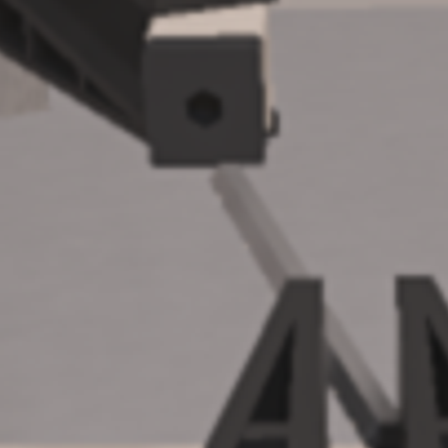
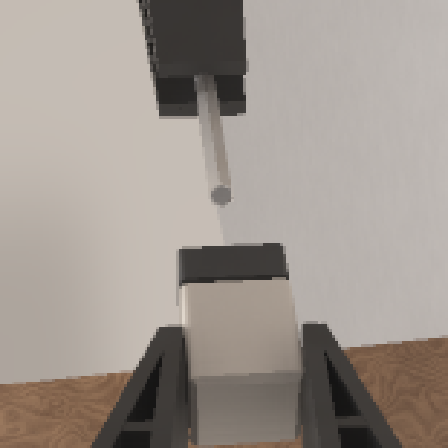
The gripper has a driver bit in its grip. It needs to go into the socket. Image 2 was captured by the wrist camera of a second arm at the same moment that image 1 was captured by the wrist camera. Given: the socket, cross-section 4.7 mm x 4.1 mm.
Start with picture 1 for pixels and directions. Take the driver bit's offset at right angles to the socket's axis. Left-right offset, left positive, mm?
-4.0 mm
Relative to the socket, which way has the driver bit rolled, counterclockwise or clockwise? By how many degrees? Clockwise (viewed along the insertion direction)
Unclear from this view: somewhere between 13 deg counterclockwise and 43 deg counterclockwise. A closer look or another angle would help.
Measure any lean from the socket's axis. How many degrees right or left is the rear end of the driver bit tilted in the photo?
15° right.
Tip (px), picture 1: (227, 179)
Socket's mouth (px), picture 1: (204, 109)
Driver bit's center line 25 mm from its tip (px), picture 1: (282, 268)
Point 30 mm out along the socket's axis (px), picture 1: (185, 198)
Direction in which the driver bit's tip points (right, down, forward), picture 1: [-0.29, -0.42, 0.86]
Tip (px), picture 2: (221, 195)
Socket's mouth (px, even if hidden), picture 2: (230, 281)
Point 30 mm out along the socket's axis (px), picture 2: (212, 144)
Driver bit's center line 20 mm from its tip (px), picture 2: (213, 142)
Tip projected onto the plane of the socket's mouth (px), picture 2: (235, 300)
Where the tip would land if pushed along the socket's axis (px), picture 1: (237, 114)
